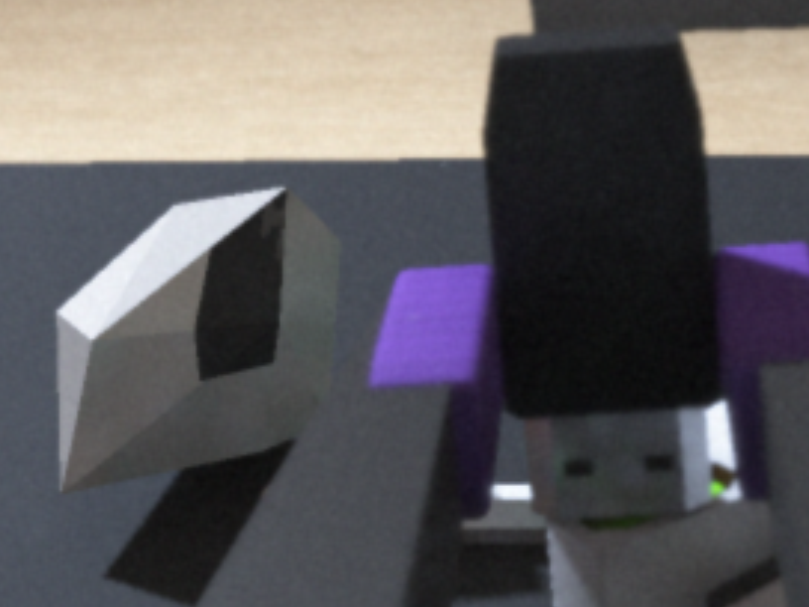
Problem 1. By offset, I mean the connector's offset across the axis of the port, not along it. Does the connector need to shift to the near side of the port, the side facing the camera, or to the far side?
far
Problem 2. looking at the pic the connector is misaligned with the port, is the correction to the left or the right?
to the right
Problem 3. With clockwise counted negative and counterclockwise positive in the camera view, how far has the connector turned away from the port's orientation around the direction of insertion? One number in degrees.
-34°
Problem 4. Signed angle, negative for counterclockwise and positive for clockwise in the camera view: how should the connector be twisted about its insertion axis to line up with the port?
-34°
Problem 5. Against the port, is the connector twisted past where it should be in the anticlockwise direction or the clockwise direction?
clockwise
